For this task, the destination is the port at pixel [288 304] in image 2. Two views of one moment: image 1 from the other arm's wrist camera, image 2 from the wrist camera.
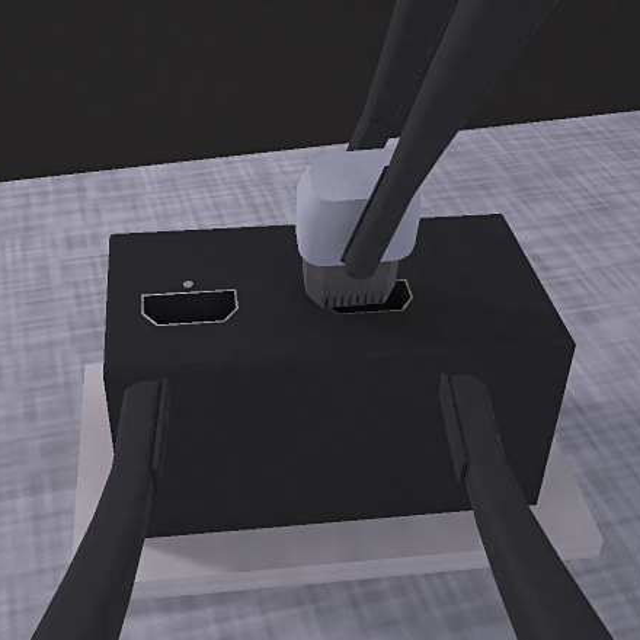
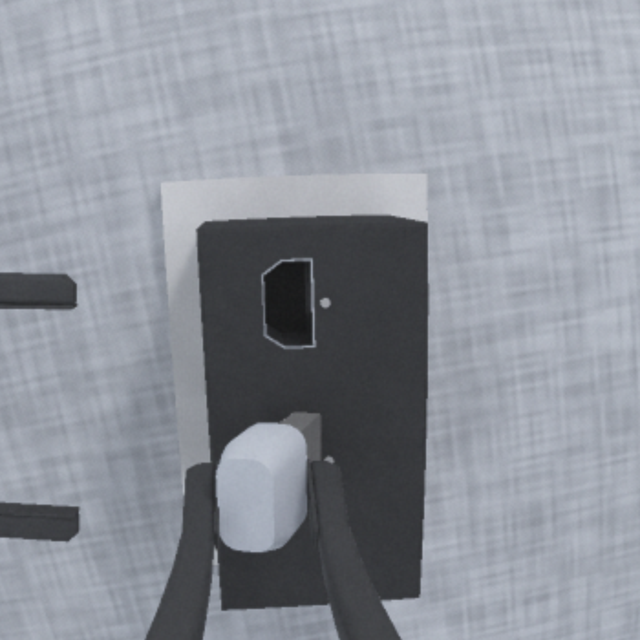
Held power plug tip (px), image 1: (349, 286)
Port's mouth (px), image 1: (189, 307)
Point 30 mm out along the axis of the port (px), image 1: (180, 170)
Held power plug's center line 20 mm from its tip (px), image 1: (356, 224)
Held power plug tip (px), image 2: (299, 451)
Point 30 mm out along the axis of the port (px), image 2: (300, 330)
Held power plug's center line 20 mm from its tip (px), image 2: (269, 481)
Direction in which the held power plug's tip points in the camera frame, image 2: [0.34, -0.27, 0.90]
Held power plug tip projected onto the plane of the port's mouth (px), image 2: (298, 448)
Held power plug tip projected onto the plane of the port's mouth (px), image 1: (349, 294)
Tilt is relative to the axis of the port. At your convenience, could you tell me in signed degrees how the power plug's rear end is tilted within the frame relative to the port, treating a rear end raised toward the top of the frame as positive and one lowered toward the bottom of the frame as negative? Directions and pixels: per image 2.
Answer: +2°
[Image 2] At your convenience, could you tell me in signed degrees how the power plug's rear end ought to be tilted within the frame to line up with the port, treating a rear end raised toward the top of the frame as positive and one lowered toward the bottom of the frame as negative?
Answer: -2°
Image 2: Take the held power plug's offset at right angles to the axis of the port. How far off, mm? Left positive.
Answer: -3 mm
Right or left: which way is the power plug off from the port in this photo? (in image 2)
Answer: It's off to the right.
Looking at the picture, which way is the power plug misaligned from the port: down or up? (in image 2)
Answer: Down
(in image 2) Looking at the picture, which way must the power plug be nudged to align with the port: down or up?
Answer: Up
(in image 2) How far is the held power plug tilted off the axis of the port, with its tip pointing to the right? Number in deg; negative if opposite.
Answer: +21
